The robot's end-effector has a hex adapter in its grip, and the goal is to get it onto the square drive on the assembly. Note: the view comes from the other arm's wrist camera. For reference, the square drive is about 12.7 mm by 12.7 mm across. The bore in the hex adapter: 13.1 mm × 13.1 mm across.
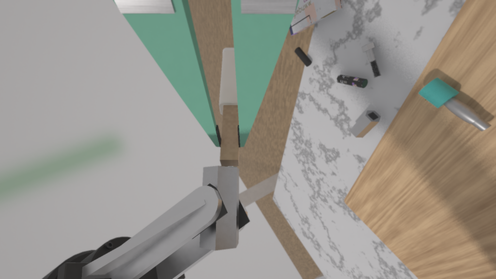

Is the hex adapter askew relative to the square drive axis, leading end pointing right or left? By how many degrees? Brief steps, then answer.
Leading end at (221, 168)
30 mm back along its center line: (220, 213)
If it were straight, that would be at (219, 213)
The difference has a component of 1.2 px right
At about 1.57 px/mm, that's 1.2 / 1.57 = 0.8 mm
Its back end leans asin(0.8 / 30) = 2° that way, so its leading end points left
=> Left, 2°
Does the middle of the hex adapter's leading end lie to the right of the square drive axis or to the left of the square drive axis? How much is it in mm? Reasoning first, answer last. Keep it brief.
Leading end at (221, 168), square drive at (229, 163)
Gap along the axis ≈ 4.4 mm
Pushed straight on, it lands at (222, 161)
Its miss has a component of 7.3 px left
Scale that way ≈ 1.43 px/mm
Offset = 7.3 / 1.43 = 5.1 mm
=> Left, 5.1 mm
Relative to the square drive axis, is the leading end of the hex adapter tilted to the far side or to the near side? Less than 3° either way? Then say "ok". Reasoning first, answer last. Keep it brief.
If it were straight, the hex adapter would be seen about 71° from end-on
It's seen about 84° from end-on
Its back end leans 84 - 71 = 13° to the far side, so its leading end points to the near side
=> Near side
